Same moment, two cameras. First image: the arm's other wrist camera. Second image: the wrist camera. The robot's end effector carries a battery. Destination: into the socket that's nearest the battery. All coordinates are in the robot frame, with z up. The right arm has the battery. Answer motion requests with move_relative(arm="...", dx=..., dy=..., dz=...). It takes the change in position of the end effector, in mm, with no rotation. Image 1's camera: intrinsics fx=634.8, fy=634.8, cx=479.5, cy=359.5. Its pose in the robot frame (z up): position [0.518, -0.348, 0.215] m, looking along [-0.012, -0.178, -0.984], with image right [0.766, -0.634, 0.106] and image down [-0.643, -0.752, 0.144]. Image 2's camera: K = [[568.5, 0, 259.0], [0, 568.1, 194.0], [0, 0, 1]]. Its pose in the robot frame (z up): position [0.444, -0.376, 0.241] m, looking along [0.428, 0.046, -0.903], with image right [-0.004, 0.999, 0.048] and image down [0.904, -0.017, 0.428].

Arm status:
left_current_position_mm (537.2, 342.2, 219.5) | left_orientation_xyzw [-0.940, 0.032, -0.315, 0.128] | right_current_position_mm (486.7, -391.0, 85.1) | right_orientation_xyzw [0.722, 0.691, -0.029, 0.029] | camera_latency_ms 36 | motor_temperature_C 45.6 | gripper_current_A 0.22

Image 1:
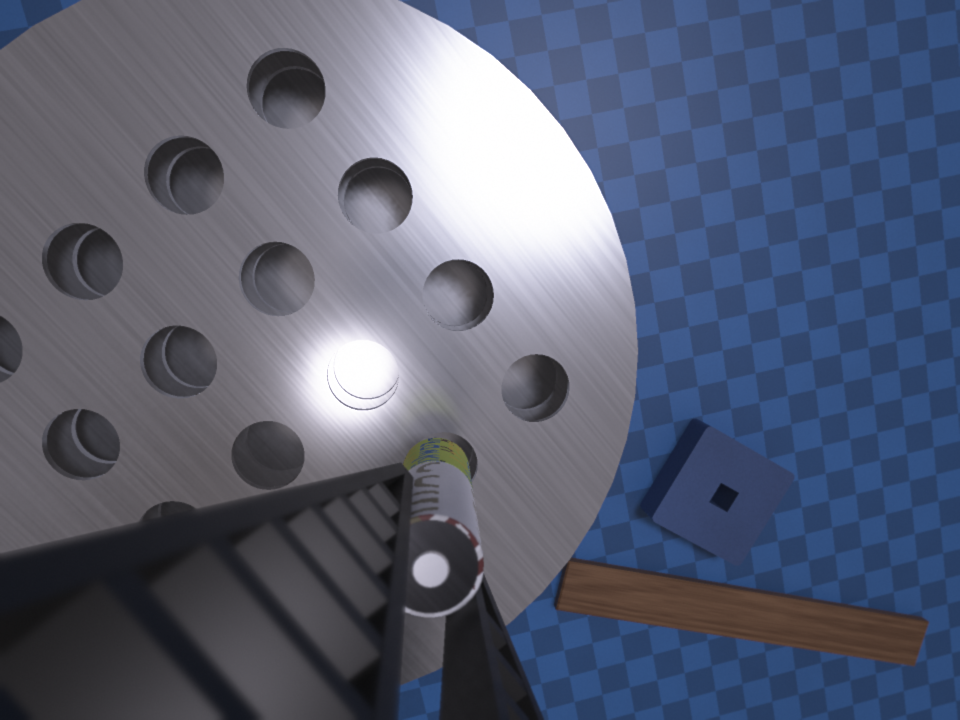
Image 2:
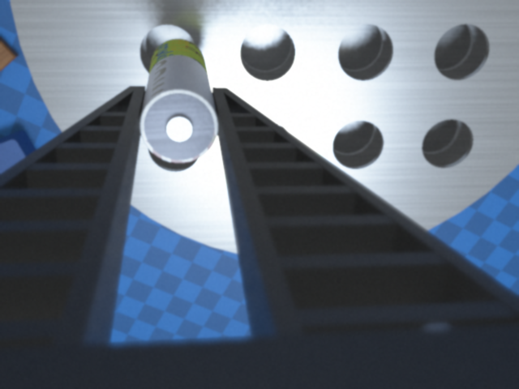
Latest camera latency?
36 ms
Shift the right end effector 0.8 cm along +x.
move_relative(arm="right", dx=8.0, dy=0.0, dz=0.0)
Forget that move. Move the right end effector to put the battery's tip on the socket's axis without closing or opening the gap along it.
move_relative(arm="right", dx=-0.5, dy=-5.0, dz=0.0)
